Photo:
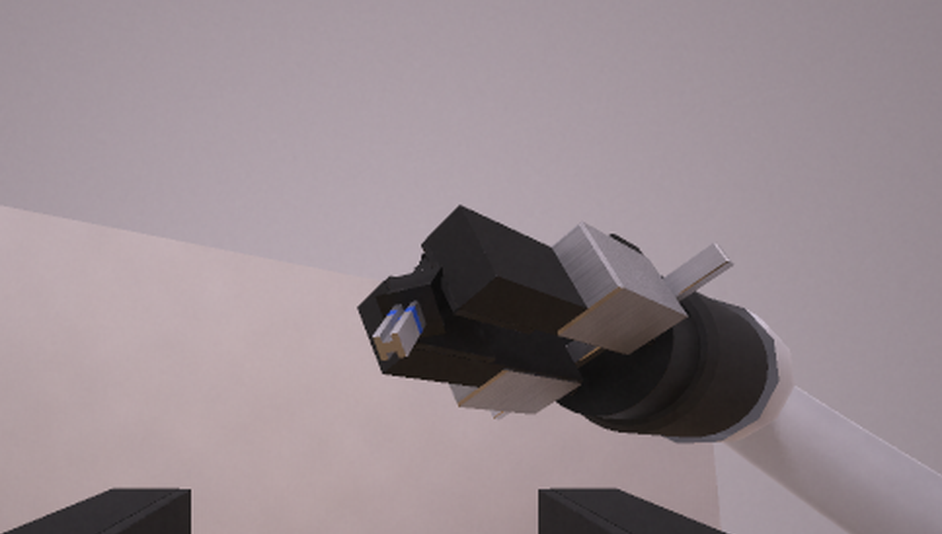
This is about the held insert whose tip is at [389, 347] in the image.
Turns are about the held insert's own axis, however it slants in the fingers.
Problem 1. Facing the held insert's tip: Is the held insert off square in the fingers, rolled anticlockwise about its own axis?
No

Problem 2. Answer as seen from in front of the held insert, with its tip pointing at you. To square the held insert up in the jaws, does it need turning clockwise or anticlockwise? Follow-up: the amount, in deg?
29° anticlockwise

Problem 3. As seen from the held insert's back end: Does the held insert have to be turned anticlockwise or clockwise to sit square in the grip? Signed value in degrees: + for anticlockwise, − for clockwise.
-29

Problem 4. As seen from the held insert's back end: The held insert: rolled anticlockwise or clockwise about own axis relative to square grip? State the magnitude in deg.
29° anticlockwise
